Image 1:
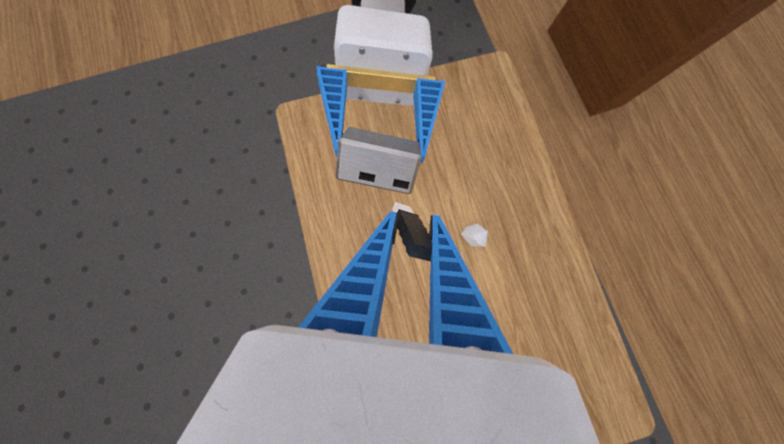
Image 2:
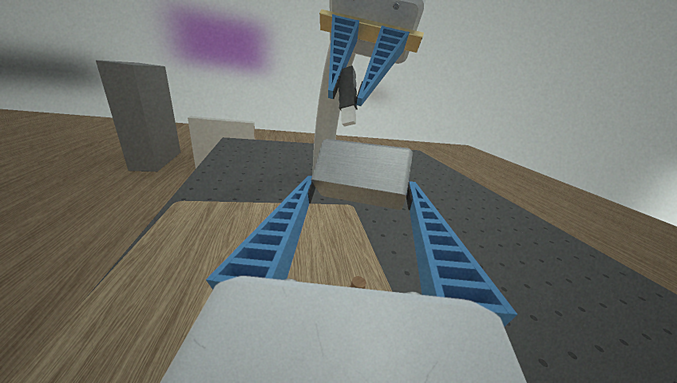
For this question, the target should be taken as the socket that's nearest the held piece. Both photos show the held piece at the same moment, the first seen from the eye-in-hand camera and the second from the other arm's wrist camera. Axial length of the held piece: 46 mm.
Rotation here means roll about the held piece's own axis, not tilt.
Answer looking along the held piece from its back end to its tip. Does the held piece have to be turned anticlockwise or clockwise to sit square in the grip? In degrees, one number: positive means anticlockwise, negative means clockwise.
22

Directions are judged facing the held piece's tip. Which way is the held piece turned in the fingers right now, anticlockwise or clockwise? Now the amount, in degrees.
anticlockwise, 22 deg
